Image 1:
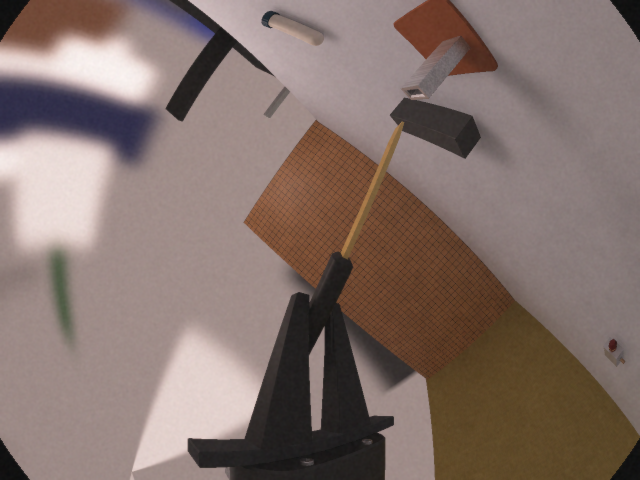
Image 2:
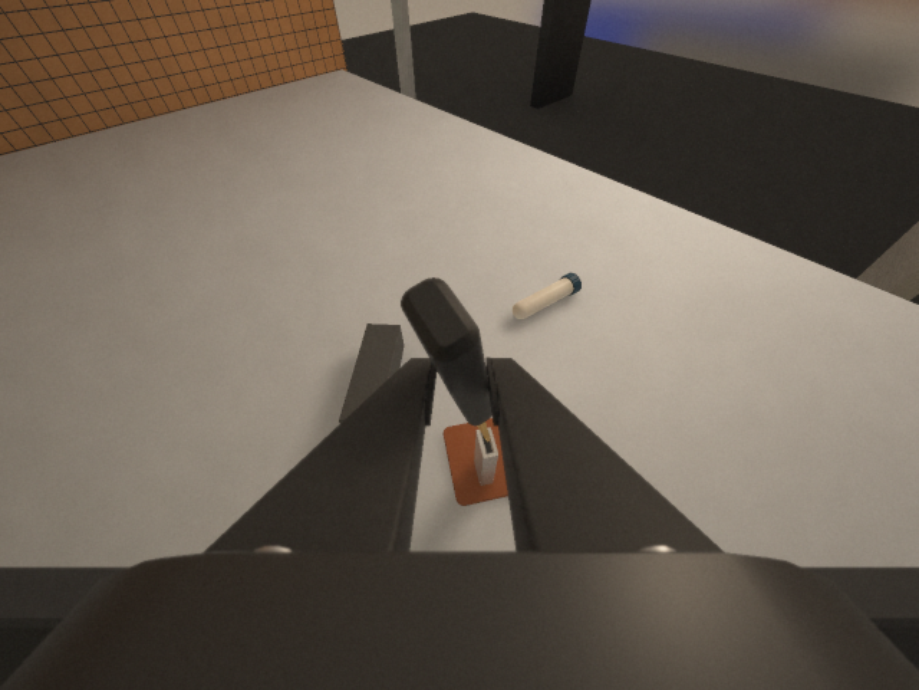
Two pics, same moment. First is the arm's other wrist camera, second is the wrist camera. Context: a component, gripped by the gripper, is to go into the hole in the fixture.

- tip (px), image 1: (399, 125)
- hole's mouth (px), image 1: (414, 93)
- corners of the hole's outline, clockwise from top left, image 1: (406, 91), (418, 89), (422, 95), (410, 96)
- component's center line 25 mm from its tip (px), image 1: (380, 172)
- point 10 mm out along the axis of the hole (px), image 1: (402, 107)
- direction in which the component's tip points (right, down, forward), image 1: [0.40, -0.91, -0.13]
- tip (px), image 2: (483, 432)
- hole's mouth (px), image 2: (487, 442)
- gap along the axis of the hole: 18.7 mm
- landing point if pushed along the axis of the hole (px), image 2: (481, 448)
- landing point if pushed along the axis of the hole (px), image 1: (421, 98)

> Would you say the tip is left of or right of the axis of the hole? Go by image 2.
left

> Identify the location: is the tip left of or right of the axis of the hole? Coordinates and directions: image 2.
left

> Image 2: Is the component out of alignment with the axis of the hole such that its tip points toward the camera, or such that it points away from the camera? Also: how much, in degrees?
18° away

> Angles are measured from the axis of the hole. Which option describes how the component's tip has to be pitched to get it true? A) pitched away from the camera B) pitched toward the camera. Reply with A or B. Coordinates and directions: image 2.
B

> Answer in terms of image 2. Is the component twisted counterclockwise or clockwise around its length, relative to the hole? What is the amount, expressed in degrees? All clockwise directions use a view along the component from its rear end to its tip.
19° counterclockwise

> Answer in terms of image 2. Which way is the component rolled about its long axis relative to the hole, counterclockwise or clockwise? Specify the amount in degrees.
19° counterclockwise

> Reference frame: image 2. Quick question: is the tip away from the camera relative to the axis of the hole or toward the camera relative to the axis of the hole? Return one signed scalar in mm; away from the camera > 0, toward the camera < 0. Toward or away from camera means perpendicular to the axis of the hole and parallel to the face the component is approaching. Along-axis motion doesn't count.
-3.6

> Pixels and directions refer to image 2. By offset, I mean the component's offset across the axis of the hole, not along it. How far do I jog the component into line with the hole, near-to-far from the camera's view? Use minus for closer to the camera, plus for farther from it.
+3.6 mm

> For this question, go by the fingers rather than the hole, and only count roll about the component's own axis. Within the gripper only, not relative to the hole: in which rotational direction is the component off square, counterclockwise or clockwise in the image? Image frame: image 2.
Counterclockwise

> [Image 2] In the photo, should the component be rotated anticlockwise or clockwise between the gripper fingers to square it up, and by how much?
It should be rotated 32° clockwise between the fingers.
